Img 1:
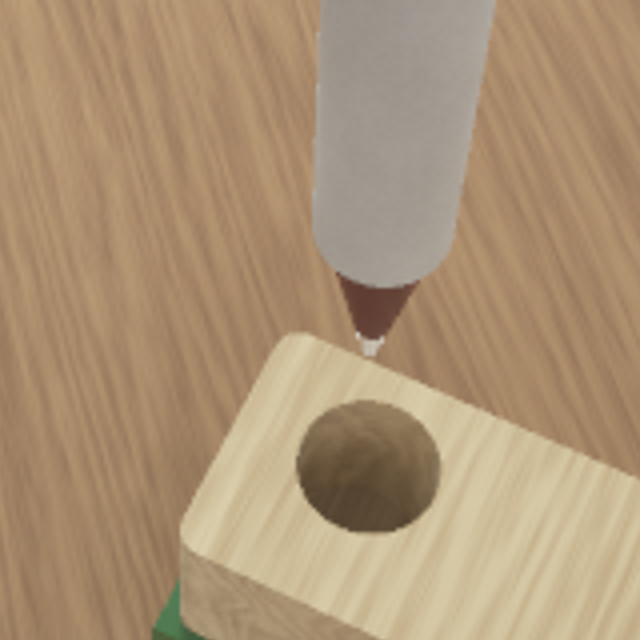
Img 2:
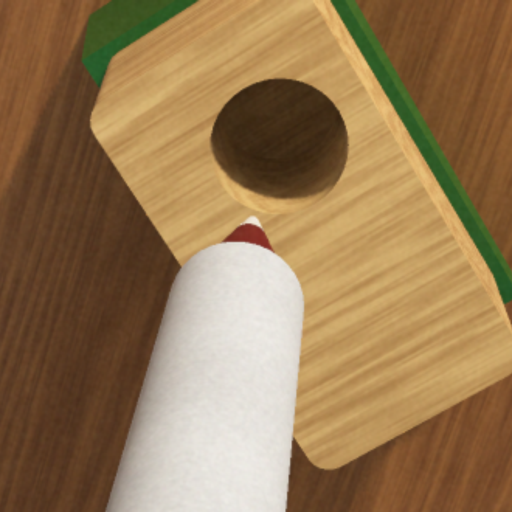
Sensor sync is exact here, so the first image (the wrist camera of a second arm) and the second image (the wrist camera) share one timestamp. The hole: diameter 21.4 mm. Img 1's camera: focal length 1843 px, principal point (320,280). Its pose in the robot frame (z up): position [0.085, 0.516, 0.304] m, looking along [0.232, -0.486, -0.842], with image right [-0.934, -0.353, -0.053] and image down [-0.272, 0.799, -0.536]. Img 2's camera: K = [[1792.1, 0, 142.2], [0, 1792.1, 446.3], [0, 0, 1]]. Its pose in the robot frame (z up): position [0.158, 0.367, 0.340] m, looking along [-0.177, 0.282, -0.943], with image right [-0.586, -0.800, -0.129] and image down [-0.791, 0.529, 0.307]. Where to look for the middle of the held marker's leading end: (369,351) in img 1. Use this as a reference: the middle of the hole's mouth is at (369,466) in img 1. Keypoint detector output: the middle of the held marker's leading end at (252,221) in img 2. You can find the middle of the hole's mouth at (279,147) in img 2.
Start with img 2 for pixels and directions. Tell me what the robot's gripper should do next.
Tilt the held marker's rear end 3 deg right, pivoting on its leading end. Shift the held marker 4.0 mm right. Then push it straight in.
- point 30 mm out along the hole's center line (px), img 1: (389,375)
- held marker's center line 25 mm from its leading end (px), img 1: (379,258)
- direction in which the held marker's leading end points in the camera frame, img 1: [-0.02, 0.46, 0.89]
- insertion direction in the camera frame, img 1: [-0.07, 0.49, 0.87]
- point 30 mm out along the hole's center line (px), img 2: (281,203)
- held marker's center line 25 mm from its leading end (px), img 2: (240,283)
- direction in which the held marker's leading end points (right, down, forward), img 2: [0.11, -0.41, 0.90]
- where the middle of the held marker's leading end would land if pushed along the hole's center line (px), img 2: (253,144)
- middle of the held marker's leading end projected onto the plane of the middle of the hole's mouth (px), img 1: (344,476)
